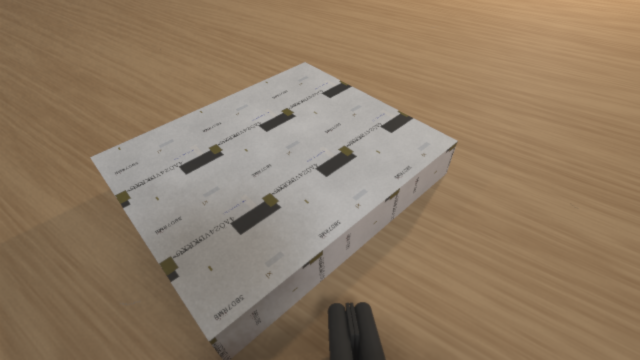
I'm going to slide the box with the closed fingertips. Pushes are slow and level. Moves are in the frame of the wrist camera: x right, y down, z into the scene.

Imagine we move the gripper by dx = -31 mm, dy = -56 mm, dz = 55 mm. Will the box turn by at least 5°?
No.

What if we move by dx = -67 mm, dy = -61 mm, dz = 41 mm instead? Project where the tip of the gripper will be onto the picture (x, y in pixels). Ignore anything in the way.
(214, 172)

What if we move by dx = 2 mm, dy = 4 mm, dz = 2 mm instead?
(354, 328)
